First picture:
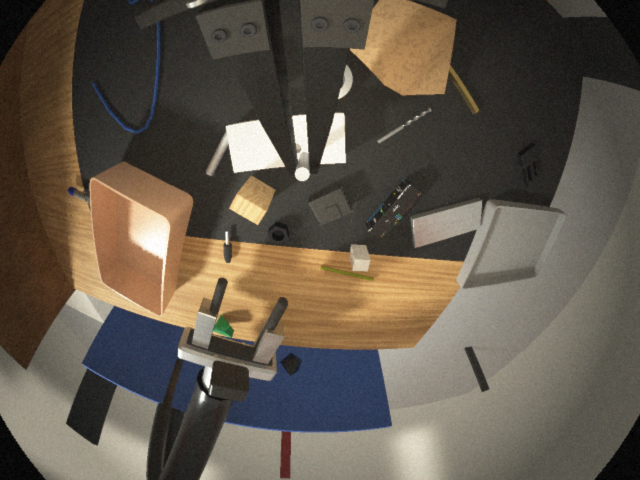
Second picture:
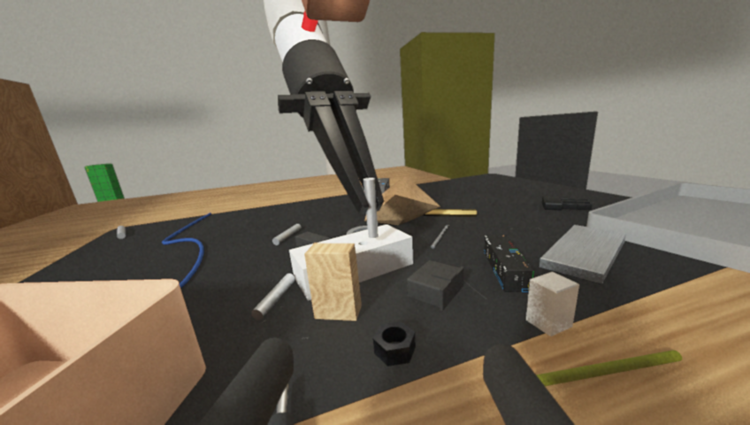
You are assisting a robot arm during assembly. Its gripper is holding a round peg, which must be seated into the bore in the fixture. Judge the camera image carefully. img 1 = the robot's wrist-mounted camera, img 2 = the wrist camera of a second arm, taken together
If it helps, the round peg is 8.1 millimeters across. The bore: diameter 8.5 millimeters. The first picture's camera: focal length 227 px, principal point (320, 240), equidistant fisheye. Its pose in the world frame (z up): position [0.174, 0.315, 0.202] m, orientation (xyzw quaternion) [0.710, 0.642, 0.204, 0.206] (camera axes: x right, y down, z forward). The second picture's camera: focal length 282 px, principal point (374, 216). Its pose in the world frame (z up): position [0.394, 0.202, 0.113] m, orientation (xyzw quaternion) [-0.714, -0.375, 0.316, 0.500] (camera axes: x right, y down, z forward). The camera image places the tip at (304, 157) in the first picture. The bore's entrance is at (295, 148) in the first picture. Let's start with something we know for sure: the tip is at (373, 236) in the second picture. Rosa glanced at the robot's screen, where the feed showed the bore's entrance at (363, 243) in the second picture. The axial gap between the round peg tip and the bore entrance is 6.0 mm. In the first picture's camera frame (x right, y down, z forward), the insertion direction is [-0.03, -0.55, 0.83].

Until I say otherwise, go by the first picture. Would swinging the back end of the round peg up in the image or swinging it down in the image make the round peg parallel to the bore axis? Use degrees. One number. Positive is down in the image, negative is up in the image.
0

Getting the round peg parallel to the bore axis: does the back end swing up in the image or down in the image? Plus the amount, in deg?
0°

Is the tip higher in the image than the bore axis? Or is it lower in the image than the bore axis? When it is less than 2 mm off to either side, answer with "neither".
lower

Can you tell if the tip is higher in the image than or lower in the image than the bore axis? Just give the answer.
lower

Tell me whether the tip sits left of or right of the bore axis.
right

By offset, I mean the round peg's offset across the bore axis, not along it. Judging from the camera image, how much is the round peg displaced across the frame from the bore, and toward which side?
6.8 mm toward the right
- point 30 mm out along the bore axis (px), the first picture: (292, 156)
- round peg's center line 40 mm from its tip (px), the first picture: (302, 171)
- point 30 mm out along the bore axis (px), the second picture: (359, 207)
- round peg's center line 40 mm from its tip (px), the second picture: (369, 186)
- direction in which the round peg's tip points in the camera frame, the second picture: [0.07, 0.95, 0.30]
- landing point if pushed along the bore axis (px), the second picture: (373, 243)
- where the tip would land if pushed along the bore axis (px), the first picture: (304, 155)
